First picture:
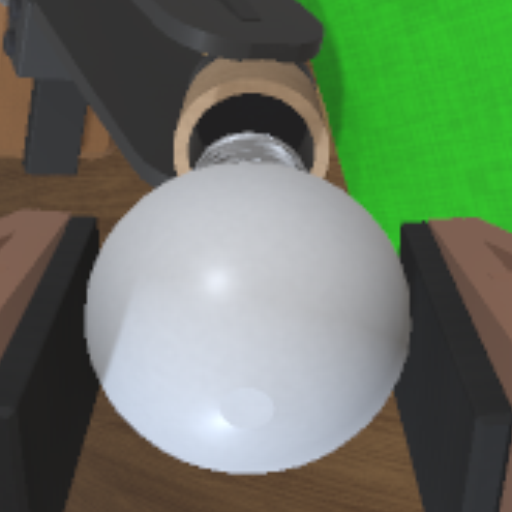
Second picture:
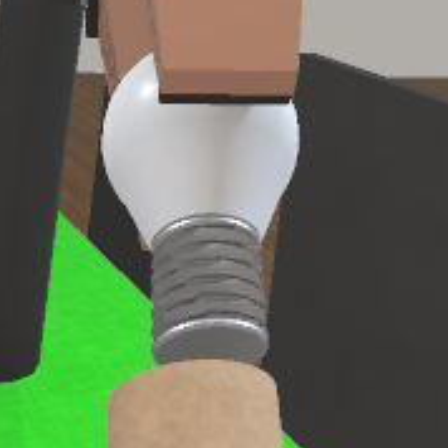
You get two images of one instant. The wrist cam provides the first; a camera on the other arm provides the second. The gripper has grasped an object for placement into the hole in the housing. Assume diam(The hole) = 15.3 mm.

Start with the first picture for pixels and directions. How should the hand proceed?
Shift the object 2.3 mm toward the camera. Then slide it straight in.
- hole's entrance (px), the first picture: [251, 153]
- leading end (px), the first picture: [250, 185]
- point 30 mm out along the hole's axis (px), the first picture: [249, 261]
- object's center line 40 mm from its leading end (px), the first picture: [247, 378]
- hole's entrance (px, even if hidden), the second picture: [192, 399]
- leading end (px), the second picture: [210, 353]
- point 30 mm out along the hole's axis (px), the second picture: [182, 171]
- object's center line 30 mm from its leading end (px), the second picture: [201, 140]
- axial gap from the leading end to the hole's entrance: 5.0 mm
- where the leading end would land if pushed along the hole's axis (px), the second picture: [213, 397]
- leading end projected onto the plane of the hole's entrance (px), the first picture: [250, 170]

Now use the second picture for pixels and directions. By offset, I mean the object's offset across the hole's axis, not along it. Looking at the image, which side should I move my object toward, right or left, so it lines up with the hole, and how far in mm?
Left, 2.3 mm

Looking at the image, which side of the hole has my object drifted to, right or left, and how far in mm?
Right, 2.3 mm
